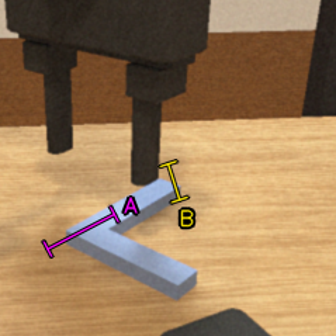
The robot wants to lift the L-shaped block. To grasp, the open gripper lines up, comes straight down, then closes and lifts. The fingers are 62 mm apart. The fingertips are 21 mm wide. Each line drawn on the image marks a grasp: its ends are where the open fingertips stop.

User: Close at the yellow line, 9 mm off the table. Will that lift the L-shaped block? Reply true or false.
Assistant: false
